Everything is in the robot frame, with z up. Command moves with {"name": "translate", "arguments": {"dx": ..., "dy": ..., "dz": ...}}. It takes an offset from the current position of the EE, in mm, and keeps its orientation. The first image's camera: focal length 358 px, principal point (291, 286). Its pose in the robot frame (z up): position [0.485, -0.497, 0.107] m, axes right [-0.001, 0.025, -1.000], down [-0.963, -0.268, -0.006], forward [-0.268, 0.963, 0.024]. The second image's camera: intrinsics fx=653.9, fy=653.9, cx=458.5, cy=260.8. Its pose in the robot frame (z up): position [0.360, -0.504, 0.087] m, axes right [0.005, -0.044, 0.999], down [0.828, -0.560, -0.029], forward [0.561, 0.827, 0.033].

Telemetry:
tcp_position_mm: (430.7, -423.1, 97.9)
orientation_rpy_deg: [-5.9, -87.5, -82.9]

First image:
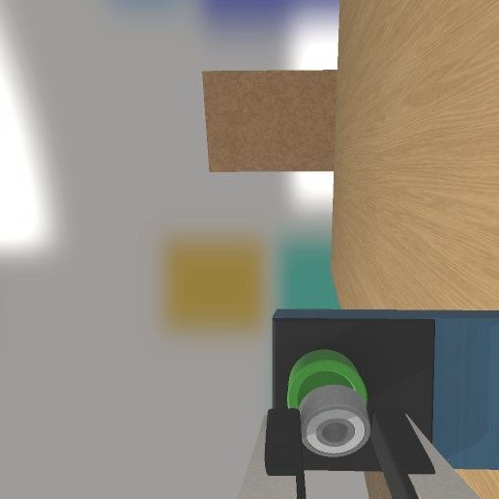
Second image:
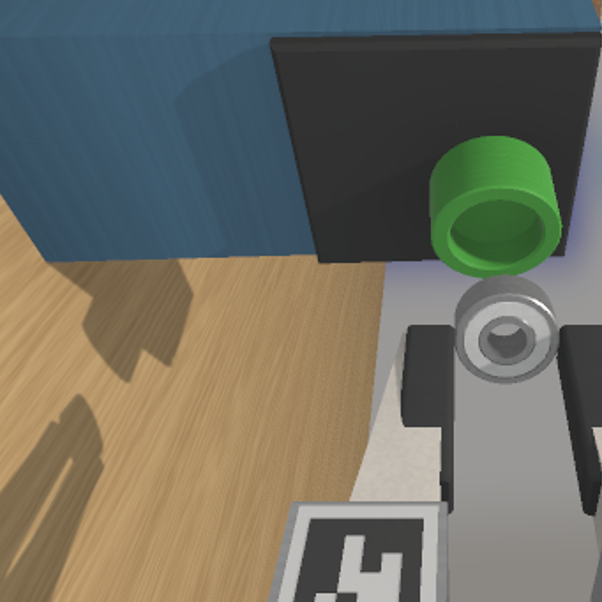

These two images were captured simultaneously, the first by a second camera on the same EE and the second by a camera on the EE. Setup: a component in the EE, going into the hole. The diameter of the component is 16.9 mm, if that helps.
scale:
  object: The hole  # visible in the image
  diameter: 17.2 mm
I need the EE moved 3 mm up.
{"name": "translate", "arguments": {"dx": 0.0, "dy": 0.0, "dz": 3.0}}
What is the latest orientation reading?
[-5.9, -87.5, -82.9]
